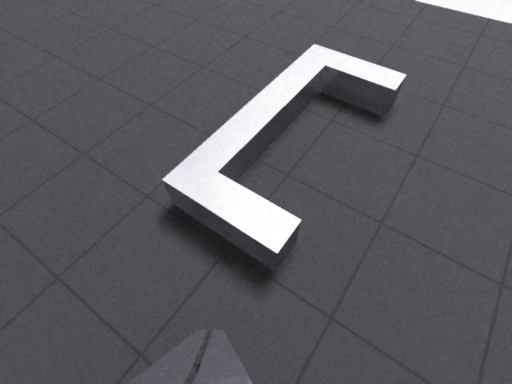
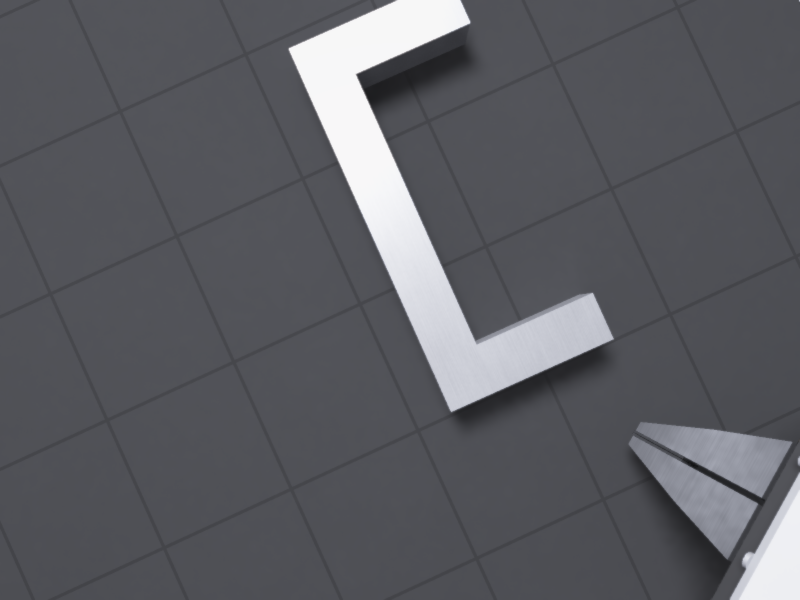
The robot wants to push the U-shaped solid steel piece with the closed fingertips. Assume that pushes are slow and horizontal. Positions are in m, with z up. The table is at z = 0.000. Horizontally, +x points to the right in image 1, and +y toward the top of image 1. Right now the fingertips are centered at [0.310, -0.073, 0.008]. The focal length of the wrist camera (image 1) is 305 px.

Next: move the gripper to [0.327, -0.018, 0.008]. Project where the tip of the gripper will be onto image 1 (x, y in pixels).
[255, 215]

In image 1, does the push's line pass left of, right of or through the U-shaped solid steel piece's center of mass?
Through it

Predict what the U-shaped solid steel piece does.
It slides along with almost no turn.

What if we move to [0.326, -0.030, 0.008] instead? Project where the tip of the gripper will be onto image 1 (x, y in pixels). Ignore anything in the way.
[254, 237]

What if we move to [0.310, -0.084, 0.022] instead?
[201, 377]

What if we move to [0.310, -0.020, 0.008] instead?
[220, 218]
